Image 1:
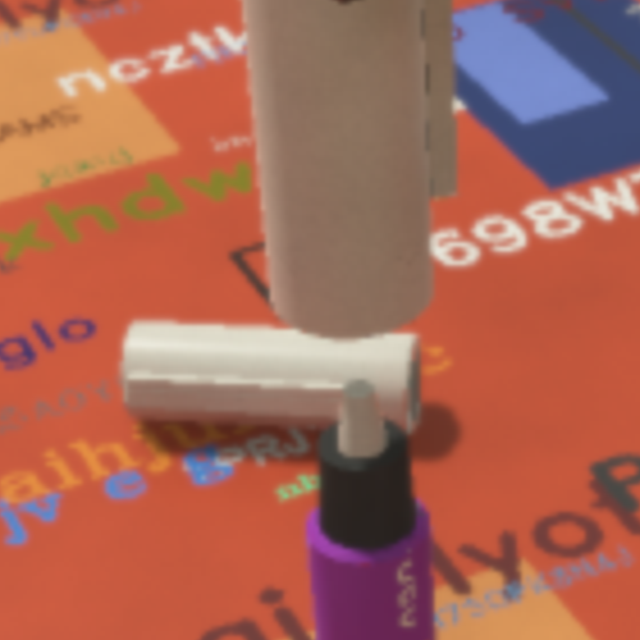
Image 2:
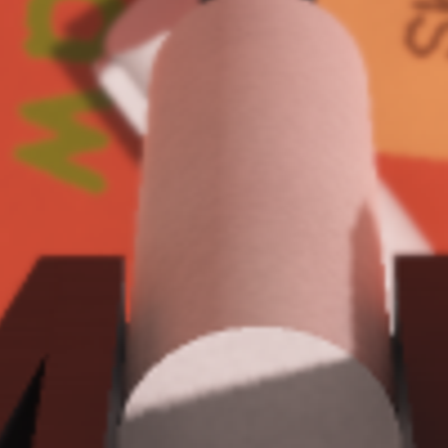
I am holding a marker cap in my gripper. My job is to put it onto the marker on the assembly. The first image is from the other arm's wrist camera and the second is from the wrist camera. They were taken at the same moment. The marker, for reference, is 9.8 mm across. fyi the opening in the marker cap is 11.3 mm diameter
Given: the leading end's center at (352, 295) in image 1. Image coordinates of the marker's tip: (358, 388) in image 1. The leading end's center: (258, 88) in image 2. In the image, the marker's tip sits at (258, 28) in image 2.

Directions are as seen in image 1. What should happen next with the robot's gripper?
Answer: It's lined up and straight, so slide it straight on.
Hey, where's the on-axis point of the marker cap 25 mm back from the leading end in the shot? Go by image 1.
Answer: (334, 39)
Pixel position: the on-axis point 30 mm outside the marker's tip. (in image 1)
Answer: (338, 96)
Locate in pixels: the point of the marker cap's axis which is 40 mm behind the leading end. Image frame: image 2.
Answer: (259, 400)
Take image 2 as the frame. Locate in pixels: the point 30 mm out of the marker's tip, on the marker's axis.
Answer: (258, 225)
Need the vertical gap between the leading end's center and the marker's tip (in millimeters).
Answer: 10 mm
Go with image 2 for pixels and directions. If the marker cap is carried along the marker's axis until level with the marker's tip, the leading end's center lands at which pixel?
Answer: (258, 28)
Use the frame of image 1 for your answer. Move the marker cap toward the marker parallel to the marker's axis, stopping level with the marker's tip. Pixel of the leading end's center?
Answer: (358, 388)
